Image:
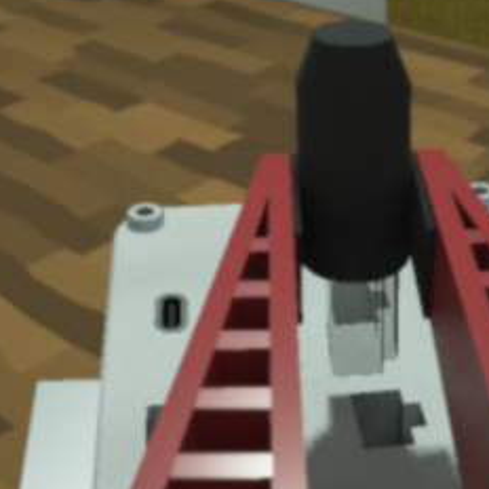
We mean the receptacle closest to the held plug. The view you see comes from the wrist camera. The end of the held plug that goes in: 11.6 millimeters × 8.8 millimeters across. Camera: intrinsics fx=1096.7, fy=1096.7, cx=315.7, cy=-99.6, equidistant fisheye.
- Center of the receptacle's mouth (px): [382, 418]
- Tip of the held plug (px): [354, 352]
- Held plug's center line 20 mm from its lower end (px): [353, 219]
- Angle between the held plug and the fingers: 97 degrees
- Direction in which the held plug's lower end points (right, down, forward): [0.02, 0.99, 0.15]
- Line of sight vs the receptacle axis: 49 degrees

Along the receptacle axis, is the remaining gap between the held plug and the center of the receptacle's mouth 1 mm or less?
No
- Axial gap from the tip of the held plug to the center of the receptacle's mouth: 8 mm
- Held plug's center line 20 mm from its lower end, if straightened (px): [355, 225]
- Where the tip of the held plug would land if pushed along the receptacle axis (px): [353, 397]
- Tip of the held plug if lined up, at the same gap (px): [383, 372]

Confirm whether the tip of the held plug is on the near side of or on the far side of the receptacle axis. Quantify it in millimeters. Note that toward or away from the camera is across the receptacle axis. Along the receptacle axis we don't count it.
Far side, 4 mm

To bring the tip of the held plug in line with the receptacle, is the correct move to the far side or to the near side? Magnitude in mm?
Near side, 4 mm

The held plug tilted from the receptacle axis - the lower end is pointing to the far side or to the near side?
Near side
